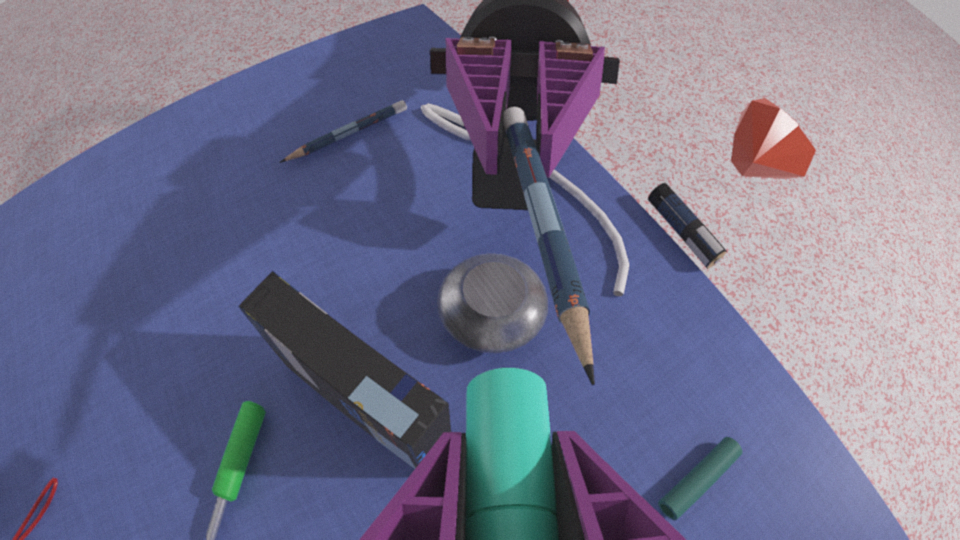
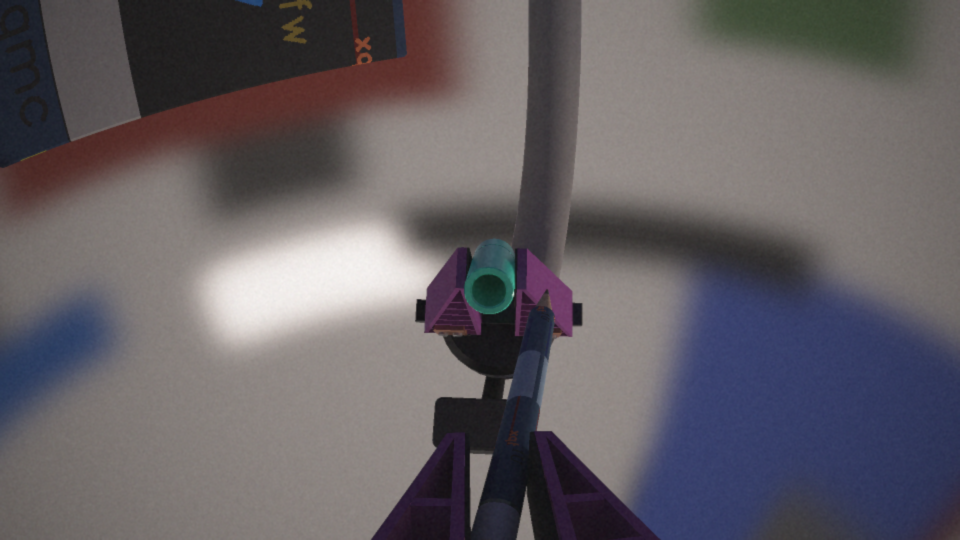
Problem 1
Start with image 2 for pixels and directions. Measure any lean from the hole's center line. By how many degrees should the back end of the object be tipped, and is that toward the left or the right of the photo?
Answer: 7°, toward the right.
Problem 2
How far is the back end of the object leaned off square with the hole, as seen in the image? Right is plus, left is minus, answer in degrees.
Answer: -7°
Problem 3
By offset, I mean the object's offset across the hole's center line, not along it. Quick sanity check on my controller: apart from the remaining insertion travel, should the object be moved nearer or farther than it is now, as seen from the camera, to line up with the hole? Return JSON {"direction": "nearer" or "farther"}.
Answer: {"direction": "farther"}
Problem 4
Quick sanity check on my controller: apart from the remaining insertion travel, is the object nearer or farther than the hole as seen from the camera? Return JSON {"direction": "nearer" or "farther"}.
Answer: {"direction": "nearer"}
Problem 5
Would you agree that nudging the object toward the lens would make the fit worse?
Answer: Yes
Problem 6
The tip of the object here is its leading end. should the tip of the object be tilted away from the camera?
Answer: yes
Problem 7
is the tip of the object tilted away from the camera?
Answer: no
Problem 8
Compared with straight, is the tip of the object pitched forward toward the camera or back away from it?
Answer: The tip is pitched forward toward the camera.
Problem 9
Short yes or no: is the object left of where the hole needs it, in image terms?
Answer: No
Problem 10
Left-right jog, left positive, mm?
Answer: 20 mm
